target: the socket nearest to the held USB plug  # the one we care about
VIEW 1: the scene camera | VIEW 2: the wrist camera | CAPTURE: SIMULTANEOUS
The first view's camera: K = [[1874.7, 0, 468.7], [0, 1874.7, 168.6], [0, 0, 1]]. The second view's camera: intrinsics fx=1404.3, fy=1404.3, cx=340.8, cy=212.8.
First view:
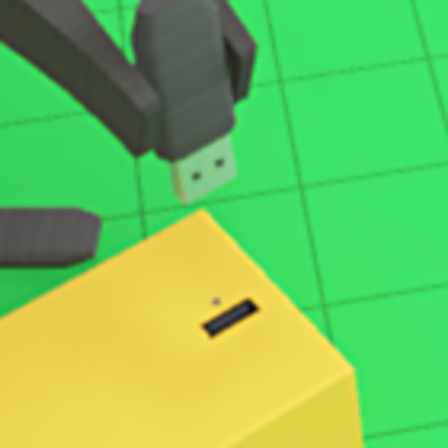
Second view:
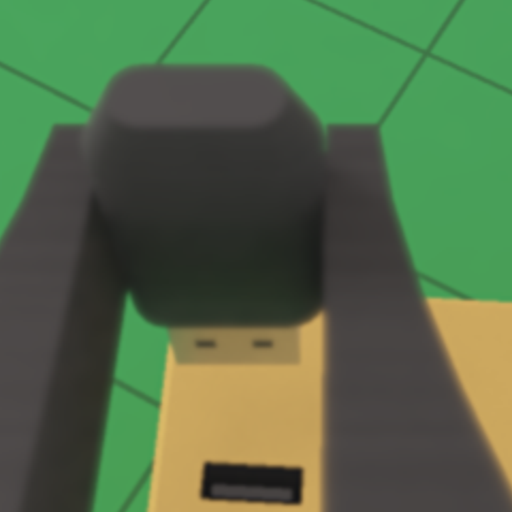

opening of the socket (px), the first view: (230, 317)
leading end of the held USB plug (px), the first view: (205, 185)
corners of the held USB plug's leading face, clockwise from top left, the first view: (173, 194), (224, 165), (237, 176), (186, 206)
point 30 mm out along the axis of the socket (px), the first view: (211, 219)
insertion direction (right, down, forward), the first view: [0.03, 0.70, 0.71]
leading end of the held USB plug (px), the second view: (239, 344)
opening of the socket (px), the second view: (252, 483)
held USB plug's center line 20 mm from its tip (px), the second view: (223, 255)
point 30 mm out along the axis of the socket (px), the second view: (242, 385)
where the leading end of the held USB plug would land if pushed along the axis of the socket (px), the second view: (252, 482)
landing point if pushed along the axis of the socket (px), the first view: (230, 318)
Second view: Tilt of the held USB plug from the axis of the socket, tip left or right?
right
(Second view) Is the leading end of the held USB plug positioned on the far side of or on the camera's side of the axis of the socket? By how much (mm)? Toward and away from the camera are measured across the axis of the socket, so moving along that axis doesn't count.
0.1 mm to the far side
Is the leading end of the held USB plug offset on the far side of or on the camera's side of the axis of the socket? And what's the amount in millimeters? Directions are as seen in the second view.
0.1 mm to the far side
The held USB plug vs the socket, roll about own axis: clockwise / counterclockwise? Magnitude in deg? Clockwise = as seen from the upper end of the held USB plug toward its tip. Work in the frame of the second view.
3° counterclockwise
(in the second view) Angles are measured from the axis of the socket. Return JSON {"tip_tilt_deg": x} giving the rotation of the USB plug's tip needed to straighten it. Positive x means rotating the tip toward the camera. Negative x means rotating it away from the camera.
{"tip_tilt_deg": 3}
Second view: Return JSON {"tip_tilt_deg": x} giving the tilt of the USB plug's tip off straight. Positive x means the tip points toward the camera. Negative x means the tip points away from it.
{"tip_tilt_deg": -3}
